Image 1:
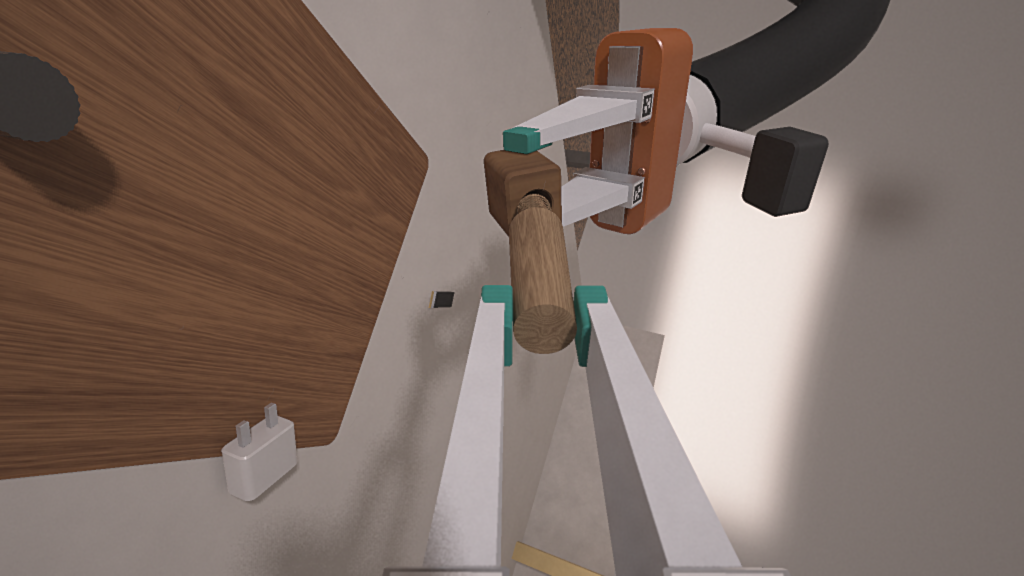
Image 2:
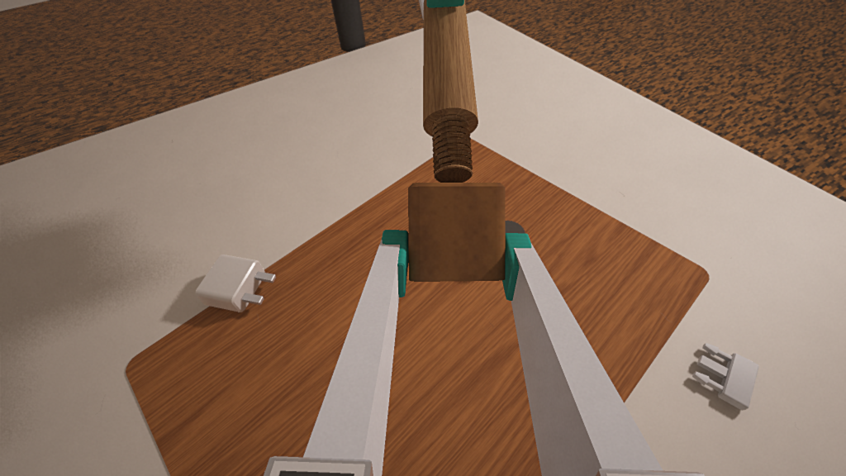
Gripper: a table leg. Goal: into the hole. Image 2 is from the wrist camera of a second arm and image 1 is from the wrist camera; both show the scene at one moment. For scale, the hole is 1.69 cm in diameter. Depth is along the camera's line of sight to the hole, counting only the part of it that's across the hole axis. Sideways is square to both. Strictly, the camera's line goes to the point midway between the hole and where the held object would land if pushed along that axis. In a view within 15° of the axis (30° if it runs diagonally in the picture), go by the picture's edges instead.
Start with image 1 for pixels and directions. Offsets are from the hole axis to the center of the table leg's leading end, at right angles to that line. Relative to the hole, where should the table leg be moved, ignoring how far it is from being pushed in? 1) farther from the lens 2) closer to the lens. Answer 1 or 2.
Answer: 1

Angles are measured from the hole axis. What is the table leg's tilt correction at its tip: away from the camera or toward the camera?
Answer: The tip needs 12° toward the camera.

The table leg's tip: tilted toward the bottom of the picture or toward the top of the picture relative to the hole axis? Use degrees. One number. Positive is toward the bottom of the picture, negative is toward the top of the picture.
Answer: -15
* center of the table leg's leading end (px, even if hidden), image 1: (533, 209)
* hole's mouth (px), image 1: (536, 207)
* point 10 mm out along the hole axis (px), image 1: (544, 215)
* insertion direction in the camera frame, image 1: [-0.33, -0.50, 0.80]
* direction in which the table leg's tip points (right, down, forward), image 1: [0.00, -0.55, 0.83]
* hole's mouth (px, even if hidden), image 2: (451, 185)
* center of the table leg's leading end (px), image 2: (453, 176)
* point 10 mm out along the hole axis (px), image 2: (450, 160)
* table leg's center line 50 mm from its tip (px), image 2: (447, 72)
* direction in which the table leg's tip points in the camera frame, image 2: [0.02, 0.95, -0.30]
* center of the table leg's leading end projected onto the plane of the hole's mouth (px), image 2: (453, 186)
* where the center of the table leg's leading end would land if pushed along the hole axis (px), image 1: (530, 206)
